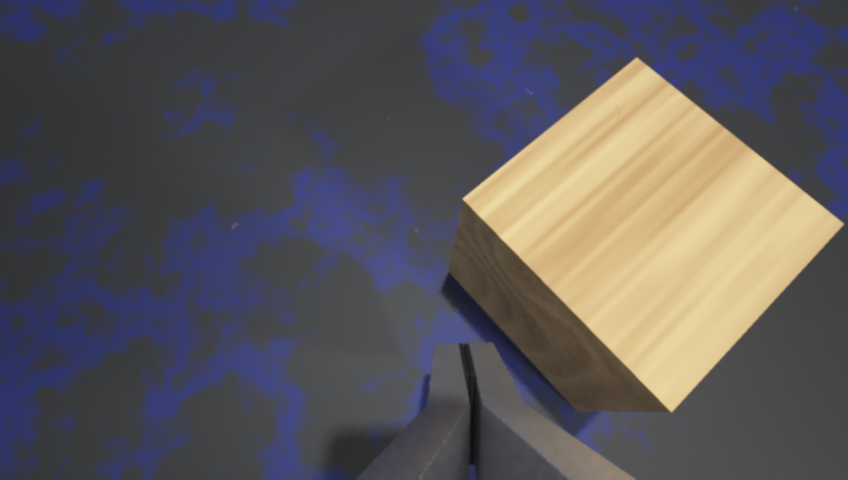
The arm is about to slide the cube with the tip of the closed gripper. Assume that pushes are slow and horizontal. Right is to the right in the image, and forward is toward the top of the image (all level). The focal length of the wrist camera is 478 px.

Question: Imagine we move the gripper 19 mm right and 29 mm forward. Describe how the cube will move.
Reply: It slides, and turns clockwise by about 20° (seen from above).
